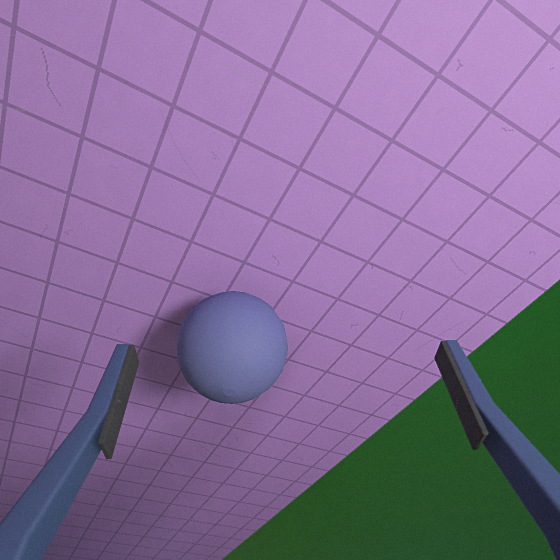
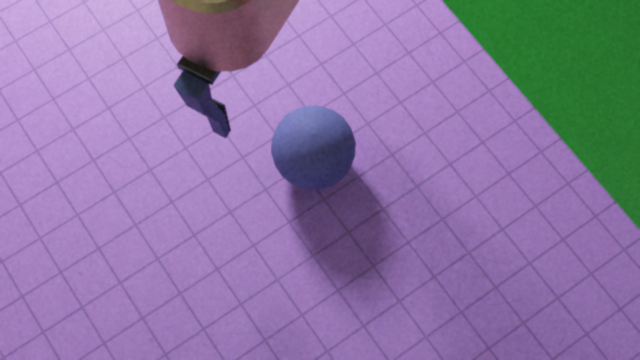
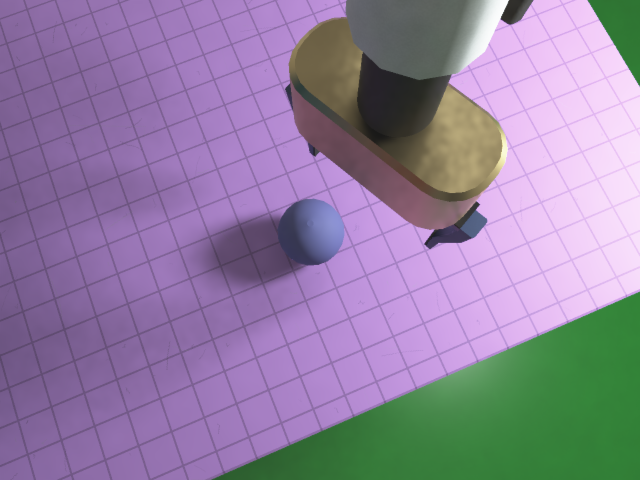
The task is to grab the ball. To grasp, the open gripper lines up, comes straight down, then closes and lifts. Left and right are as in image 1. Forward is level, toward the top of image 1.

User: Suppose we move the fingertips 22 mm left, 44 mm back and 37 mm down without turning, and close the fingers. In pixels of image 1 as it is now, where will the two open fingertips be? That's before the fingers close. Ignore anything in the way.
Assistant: [128, 354] and [346, 351]

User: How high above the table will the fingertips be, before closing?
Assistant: 32 mm

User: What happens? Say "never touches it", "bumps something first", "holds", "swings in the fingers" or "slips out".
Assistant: holds
